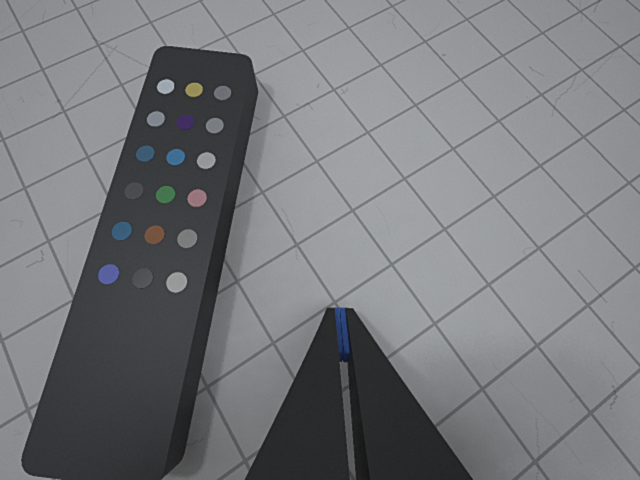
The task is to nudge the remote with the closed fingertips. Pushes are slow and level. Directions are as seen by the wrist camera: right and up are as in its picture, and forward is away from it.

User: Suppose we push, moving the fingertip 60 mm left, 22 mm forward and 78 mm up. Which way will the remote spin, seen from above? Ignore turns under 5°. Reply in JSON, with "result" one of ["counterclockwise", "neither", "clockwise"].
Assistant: {"result": "counterclockwise"}

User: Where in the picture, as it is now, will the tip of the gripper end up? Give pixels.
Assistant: (201, 126)

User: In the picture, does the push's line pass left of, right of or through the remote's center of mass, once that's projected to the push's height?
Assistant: Right of it

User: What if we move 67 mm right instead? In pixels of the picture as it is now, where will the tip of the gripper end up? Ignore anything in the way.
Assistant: (517, 312)
